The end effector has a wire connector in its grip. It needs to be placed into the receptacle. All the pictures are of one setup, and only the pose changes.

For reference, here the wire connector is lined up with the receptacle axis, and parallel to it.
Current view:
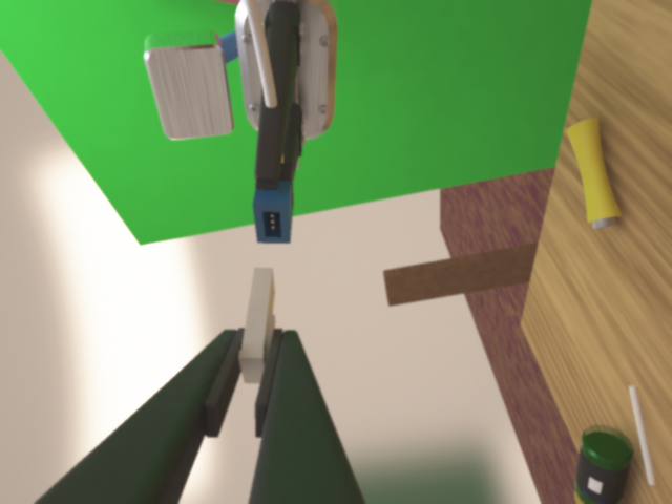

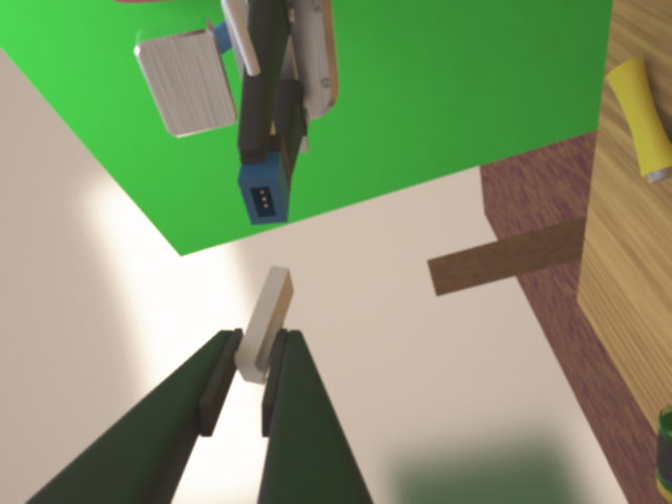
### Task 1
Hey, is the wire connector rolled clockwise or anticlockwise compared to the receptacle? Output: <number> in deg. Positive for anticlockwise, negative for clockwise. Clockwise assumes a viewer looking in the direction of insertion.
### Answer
-2

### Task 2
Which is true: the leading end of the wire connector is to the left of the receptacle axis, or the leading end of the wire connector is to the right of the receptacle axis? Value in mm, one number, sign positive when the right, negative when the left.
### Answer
8.1

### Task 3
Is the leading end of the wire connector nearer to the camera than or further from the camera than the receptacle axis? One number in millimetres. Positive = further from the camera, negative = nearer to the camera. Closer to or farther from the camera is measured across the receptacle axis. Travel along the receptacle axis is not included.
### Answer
11.5
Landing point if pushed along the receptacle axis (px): (287, 234)
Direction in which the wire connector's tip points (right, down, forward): [0.22, -0.75, 0.62]

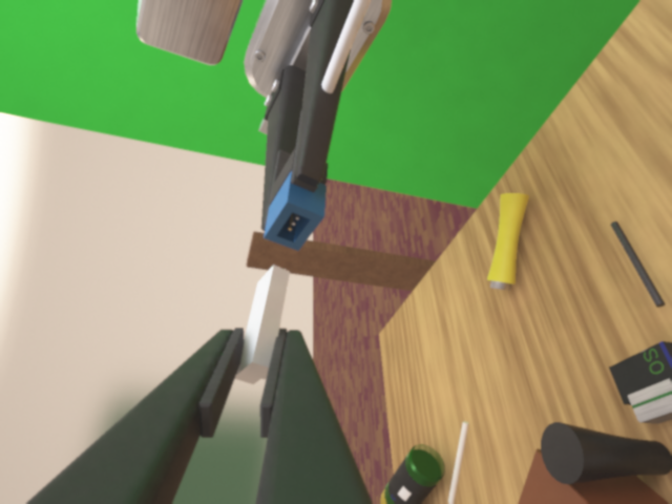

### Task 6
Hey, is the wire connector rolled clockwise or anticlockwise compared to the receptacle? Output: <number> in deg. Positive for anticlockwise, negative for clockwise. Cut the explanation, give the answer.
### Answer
-3

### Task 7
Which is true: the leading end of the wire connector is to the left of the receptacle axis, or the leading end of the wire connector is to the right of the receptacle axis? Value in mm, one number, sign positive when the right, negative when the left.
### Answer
-3.4

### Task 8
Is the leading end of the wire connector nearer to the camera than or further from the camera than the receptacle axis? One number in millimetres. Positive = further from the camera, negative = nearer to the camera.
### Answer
10.4
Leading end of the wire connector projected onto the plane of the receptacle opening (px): (277, 249)
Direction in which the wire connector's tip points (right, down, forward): [0.09, -0.77, 0.63]

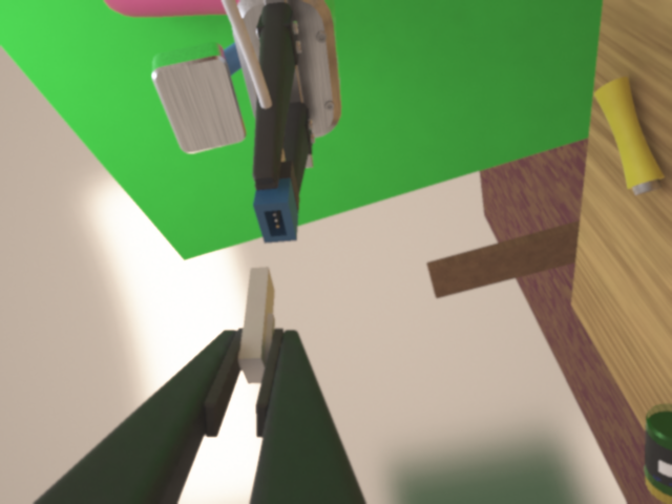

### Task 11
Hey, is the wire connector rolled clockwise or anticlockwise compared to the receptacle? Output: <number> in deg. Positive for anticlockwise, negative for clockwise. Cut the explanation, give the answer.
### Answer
-2

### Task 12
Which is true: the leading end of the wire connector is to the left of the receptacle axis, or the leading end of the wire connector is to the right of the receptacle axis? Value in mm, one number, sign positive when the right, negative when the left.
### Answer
-1.6

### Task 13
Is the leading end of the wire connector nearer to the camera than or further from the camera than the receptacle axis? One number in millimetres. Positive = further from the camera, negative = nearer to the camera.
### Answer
-0.3
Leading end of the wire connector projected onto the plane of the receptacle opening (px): (270, 222)
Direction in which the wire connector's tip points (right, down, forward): [-0.03, -0.73, 0.69]

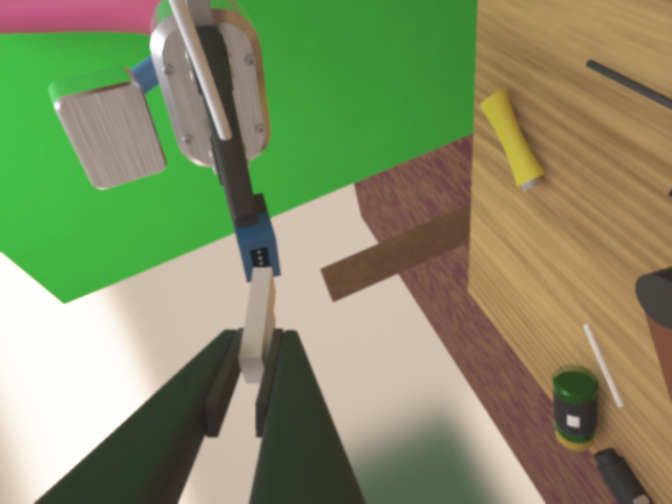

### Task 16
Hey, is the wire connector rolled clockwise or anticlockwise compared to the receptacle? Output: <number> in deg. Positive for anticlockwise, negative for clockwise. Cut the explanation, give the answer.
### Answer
1

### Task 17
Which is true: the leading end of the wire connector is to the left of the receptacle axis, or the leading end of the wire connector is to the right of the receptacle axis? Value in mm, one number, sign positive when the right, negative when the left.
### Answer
-0.1

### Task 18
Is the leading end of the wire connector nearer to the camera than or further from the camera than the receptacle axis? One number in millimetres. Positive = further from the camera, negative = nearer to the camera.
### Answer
-2.8
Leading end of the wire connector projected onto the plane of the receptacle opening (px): (259, 255)
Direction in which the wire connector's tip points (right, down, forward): [-0.01, -0.72, 0.70]

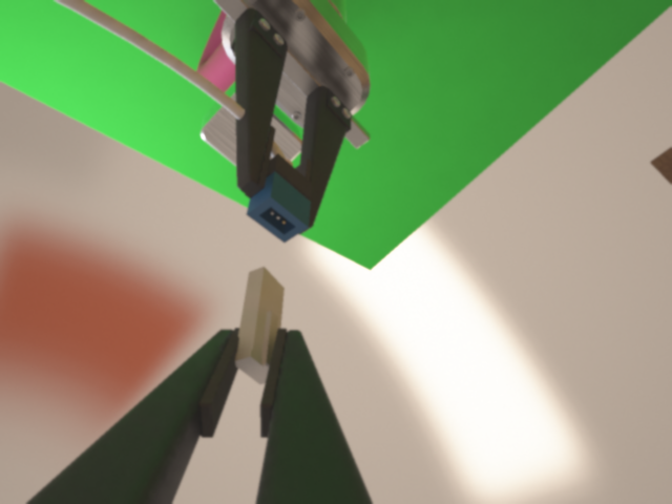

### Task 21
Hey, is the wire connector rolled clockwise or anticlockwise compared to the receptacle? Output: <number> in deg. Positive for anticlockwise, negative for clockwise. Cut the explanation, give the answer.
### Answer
-14

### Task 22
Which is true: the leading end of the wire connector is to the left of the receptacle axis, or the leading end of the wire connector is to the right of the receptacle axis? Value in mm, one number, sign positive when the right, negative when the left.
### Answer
-0.5

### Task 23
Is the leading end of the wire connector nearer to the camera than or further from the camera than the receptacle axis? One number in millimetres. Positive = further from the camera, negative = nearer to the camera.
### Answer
2.0
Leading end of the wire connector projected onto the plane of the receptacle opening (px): (275, 225)
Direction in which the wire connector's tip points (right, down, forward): [-0.01, -0.72, 0.70]

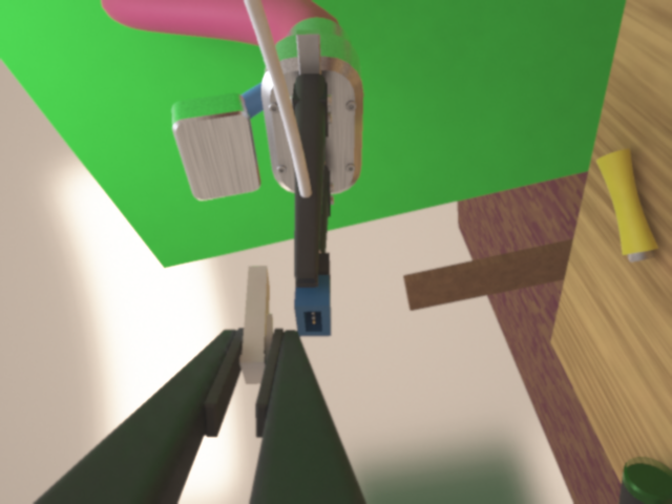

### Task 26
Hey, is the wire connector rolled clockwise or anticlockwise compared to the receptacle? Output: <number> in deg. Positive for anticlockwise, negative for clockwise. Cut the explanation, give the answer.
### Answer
-3

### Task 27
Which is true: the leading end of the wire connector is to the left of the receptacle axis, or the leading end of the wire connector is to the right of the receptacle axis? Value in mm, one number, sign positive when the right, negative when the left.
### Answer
-16.9

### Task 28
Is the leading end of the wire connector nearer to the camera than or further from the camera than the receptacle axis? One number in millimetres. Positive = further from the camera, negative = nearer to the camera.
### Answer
-20.8
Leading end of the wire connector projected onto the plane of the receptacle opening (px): (259, 274)
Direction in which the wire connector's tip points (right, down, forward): [-0.06, -0.77, 0.63]

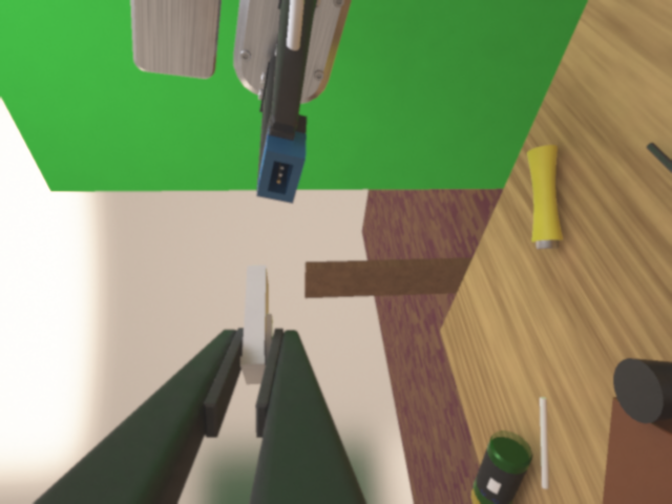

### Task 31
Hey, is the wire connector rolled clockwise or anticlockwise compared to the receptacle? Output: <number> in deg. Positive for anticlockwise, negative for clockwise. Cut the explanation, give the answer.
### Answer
14

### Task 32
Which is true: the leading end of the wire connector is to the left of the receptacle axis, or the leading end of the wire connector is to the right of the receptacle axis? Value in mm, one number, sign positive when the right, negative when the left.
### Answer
-3.0

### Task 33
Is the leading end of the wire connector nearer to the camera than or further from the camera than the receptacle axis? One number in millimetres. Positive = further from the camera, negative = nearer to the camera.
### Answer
17.7
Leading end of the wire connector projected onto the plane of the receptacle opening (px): (264, 222)
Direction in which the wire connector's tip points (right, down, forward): [-0.07, -0.79, 0.61]
